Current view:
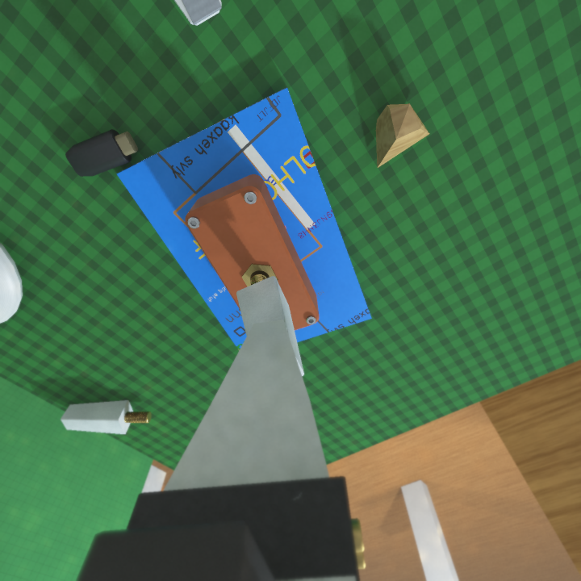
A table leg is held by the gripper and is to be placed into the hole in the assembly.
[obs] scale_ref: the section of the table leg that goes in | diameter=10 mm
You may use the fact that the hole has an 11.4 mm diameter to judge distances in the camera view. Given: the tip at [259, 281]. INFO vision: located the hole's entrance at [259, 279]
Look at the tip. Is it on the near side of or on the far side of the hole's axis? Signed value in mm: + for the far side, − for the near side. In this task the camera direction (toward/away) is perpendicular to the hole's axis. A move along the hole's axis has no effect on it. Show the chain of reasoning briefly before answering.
Tip at [259, 281], hole at [259, 279]
Gap along the axis ≈ 2.7 mm
Pushed straight in, it lands at [259, 279]
Its miss has a component of 0.1 px to the far side
Scale that way ≈ 1.47 px/mm
Offset = 0.1 / 1.47 = 0.1 mm
So: 0.1
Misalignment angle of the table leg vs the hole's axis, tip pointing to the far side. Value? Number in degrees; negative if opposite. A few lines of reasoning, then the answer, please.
Tip at [259, 281]
30 mm back along its center line: [265, 309]
If it were straight, that would be at [254, 312]
The difference has a component of 4.0 px to the near side
At about 1.61 px/mm, that's 4.0 / 1.61 = 2.5 mm
Its back end leans asin(2.5 / 30) = 5° that way, so its tip points to the far side
So: 5
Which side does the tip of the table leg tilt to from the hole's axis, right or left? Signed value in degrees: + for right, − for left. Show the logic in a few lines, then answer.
Tip at [259, 281]
30 mm back along its center line: [265, 309]
If it were straight, that would be at [254, 312]
The difference has a component of 10.4 px right
At about 2.01 px/mm, that's 10.4 / 2.01 = 5.2 mm
Its back end leans asin(5.2 / 30) = 10° that way, so its tip points left
So: -10
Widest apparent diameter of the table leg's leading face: 17 px
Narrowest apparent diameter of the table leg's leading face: 15 px
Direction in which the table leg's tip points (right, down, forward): [-0.18, -0.50, 0.85]
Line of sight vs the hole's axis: 31°
